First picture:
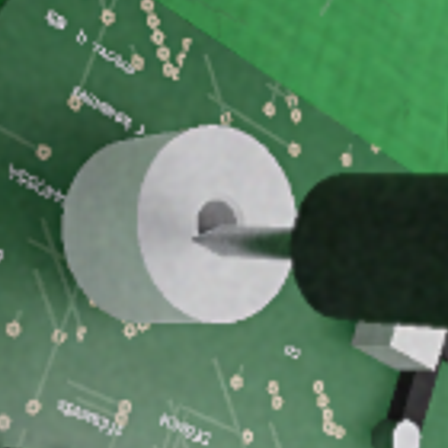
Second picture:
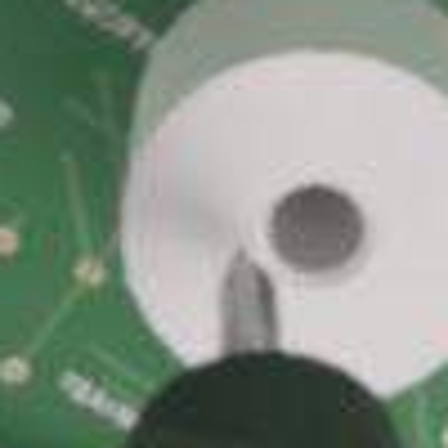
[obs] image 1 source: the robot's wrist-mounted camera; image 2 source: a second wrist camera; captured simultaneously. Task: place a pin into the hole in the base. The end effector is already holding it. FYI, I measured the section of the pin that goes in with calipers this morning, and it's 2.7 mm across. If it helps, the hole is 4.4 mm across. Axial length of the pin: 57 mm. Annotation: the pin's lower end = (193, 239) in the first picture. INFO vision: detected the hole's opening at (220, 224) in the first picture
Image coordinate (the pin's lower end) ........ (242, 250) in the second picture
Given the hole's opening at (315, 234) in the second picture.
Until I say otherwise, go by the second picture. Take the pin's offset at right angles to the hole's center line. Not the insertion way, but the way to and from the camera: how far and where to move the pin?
1 mm closer to the camera
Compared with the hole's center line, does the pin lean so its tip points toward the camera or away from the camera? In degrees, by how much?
toward, 5°
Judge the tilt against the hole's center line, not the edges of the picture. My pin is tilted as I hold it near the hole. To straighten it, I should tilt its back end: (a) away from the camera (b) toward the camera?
b
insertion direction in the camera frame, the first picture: [-0.66, 0.02, 0.76]
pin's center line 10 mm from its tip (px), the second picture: (253, 367)
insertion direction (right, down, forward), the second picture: [0.01, -0.40, 0.92]
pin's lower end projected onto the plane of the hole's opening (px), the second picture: (242, 248)
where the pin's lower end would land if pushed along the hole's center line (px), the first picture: (192, 239)
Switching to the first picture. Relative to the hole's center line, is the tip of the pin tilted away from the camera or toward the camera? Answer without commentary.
toward
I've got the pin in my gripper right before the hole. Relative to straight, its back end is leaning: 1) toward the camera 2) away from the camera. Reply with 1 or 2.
2
